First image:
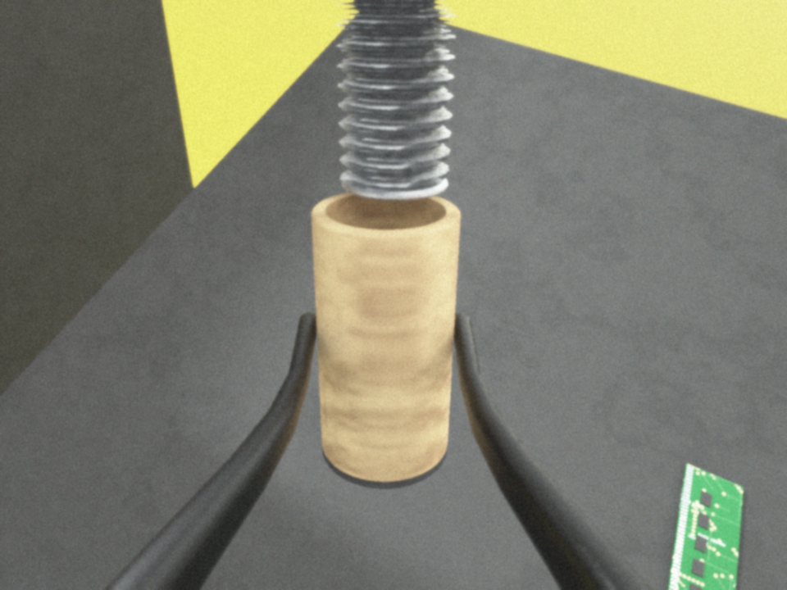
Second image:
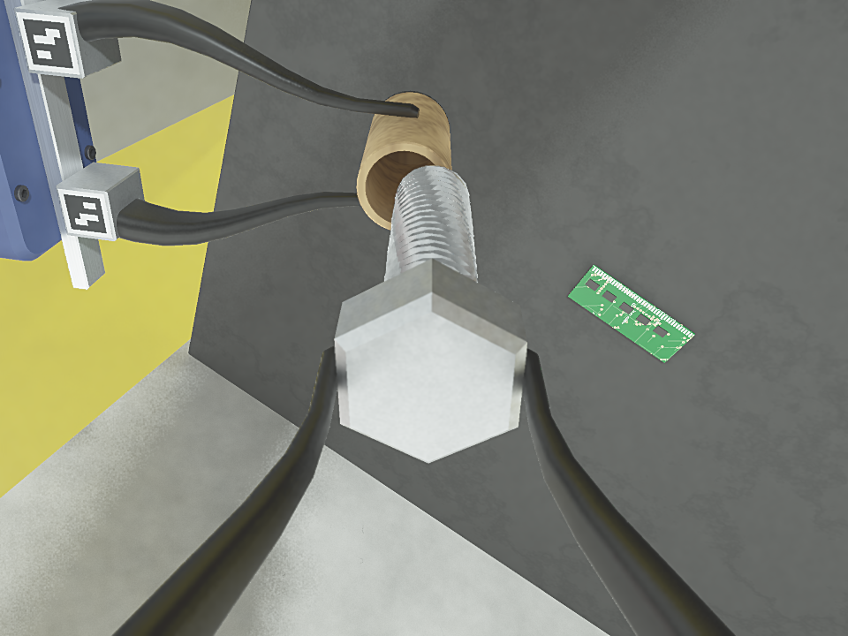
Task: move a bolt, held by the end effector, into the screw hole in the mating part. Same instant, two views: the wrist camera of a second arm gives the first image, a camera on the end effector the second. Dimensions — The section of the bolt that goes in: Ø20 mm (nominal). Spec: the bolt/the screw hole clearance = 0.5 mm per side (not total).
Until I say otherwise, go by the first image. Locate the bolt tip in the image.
[394, 186]
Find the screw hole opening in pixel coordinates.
[385, 209]
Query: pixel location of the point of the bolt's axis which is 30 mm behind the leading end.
[396, 6]
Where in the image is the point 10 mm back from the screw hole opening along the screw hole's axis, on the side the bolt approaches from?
[386, 152]
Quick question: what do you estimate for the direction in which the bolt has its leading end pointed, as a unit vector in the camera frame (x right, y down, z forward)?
[-0.01, 0.90, 0.43]
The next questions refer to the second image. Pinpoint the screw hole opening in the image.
[404, 189]
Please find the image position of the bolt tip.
[432, 199]
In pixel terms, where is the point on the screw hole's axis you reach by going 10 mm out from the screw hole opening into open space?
[403, 204]
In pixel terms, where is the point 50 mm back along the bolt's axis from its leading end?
[431, 294]
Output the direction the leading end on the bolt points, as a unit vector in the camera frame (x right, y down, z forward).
[0.01, -0.53, 0.85]
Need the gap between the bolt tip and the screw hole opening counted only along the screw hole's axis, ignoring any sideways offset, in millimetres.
2.1 mm
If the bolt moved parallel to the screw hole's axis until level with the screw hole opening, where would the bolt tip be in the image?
[432, 196]
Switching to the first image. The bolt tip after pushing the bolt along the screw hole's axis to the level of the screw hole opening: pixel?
[394, 197]
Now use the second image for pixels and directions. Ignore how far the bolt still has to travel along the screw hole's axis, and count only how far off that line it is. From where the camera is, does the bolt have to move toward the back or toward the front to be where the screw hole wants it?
front
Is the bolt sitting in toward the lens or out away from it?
out
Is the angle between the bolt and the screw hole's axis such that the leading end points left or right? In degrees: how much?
0°
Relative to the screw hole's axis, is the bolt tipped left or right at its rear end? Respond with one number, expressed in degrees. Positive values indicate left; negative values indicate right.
0
